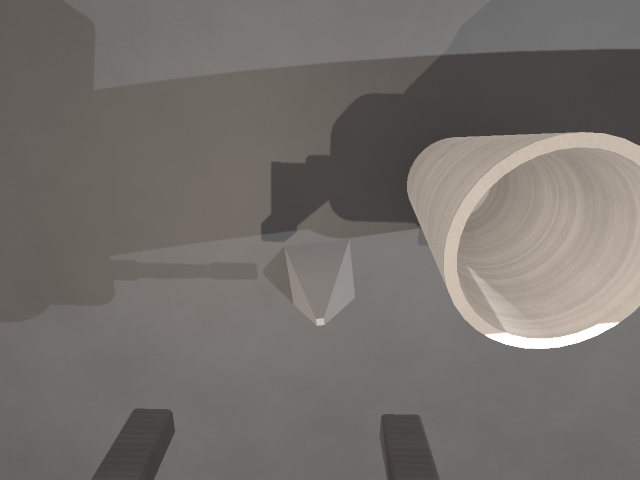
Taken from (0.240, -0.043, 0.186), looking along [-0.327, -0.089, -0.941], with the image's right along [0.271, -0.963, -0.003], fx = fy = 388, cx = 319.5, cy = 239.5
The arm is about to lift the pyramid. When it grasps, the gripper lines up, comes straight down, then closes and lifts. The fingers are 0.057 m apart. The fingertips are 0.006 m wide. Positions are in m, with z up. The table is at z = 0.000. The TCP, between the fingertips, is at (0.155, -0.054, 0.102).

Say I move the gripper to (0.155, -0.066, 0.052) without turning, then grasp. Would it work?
No

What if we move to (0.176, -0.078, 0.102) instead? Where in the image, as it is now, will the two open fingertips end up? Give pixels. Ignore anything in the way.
(275, 381) and (490, 386)

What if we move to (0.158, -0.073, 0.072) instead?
(259, 360) and (421, 364)
